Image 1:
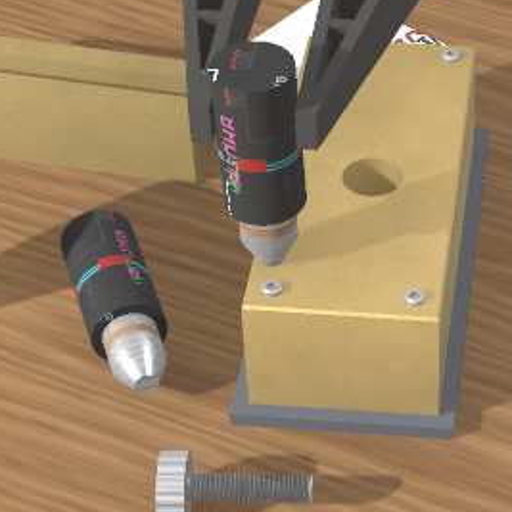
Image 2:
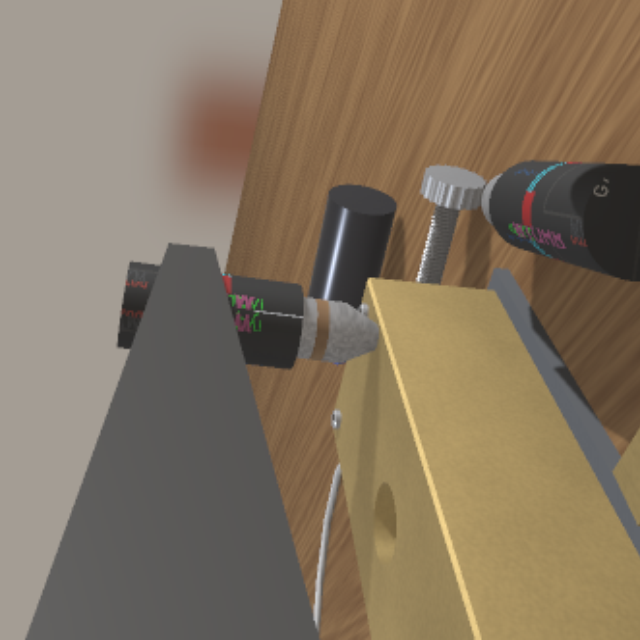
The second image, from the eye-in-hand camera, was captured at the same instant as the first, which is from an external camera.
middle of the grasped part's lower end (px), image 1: [271, 257]
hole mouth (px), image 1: [372, 176]
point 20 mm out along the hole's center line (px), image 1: [371, 103]
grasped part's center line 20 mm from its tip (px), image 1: [264, 183]
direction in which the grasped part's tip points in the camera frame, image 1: [-0.02, 0.74, 0.67]
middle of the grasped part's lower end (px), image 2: [374, 337]
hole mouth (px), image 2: [384, 523]
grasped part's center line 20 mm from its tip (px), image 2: [274, 323]
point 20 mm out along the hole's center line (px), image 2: [270, 513]
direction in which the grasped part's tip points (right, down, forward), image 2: [0.99, 0.14, 0.06]
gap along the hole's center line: 0.2 mm
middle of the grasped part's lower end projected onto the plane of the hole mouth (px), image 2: [376, 337]
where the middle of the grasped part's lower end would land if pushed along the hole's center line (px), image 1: [271, 258]
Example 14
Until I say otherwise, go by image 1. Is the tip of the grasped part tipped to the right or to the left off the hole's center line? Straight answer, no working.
right
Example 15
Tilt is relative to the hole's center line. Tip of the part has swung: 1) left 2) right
2
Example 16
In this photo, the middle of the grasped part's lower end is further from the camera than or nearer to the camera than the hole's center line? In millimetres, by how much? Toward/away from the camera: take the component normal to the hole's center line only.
25.9 mm nearer
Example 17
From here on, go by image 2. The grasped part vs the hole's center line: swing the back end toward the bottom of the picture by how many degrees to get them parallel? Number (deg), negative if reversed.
2
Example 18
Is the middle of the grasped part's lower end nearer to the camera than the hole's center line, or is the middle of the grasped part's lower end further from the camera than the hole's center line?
further
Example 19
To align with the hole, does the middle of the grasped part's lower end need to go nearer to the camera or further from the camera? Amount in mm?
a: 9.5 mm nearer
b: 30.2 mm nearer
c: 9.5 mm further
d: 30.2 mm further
a
